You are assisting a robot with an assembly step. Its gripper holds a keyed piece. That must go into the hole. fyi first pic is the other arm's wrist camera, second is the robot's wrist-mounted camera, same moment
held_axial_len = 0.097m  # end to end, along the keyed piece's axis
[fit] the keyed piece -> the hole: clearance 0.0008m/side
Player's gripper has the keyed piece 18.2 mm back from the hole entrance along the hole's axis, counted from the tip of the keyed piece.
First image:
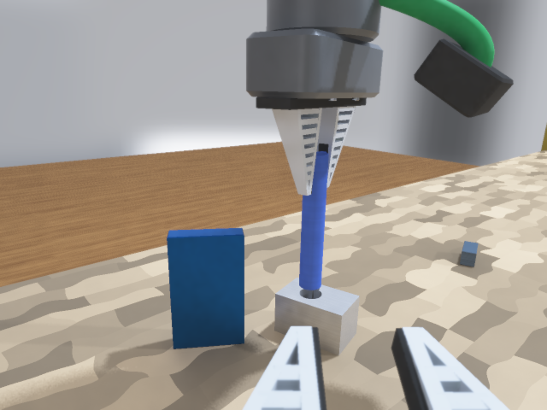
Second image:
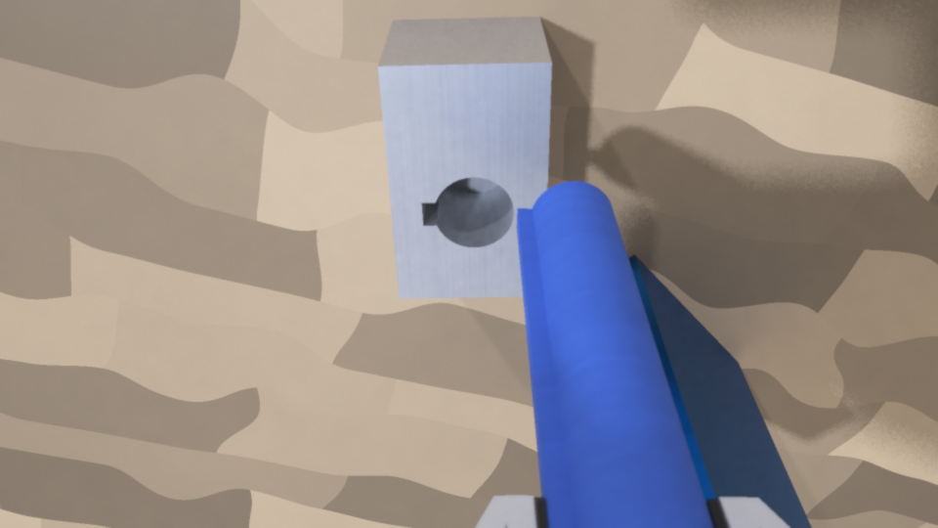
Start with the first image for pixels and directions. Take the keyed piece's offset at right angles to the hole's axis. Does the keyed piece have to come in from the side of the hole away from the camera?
No
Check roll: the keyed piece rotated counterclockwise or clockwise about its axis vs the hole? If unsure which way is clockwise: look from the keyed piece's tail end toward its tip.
clockwise
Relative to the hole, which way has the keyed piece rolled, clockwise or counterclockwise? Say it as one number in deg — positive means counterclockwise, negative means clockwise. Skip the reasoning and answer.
-1.7
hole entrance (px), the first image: (310, 293)
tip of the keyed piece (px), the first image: (310, 285)
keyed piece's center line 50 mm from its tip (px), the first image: (313, 220)
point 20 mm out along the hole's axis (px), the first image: (311, 270)
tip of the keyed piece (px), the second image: (571, 217)
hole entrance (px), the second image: (474, 213)
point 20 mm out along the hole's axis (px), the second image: (473, 261)
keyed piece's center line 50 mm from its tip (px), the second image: (608, 389)
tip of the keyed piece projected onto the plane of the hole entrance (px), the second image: (562, 176)
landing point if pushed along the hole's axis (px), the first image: (308, 307)
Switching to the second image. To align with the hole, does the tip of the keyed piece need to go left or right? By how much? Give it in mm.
left, 20 mm
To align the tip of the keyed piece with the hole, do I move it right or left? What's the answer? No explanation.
left
